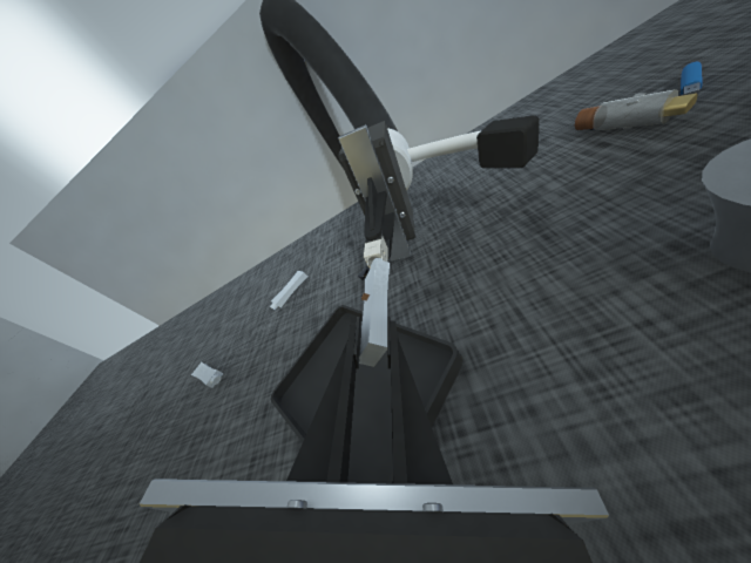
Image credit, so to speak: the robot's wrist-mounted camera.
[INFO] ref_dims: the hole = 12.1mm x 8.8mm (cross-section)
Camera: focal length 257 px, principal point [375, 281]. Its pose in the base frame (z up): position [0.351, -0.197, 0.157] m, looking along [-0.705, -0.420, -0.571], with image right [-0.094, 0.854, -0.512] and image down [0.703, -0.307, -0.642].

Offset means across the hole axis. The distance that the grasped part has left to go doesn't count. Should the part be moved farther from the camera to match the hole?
Yes
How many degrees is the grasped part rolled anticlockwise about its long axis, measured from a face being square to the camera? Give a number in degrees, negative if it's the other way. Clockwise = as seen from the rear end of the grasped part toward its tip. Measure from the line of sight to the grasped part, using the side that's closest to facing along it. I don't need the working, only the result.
-17.6
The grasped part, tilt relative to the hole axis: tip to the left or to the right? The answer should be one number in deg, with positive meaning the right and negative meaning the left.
0.0
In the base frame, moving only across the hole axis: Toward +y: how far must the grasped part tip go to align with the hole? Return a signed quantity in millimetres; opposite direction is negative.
-4
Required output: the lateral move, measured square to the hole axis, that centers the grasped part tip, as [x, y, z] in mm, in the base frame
[0.2, -3.8, -3.4]
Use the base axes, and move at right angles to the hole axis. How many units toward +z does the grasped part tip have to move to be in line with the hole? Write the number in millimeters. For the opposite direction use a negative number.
-3
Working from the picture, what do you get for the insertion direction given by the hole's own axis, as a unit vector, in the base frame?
[-1.00, -0.05, 0.00]
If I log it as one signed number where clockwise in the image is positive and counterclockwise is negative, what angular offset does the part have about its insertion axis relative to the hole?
41.1°
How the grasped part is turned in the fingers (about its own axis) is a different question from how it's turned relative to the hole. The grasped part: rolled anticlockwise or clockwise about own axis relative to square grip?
Clockwise
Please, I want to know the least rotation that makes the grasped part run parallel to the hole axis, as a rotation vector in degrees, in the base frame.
[0, 0, 0]
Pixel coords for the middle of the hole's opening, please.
[375, 263]
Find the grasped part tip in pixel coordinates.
[377, 264]
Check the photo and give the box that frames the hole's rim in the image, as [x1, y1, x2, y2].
[368, 256, 383, 270]
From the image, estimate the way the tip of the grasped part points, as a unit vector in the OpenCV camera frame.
[0.05, -0.69, 0.72]
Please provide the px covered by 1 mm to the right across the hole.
1.5
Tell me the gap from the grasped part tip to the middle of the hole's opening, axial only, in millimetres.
7 mm
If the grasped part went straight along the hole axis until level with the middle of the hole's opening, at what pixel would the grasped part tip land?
[378, 257]
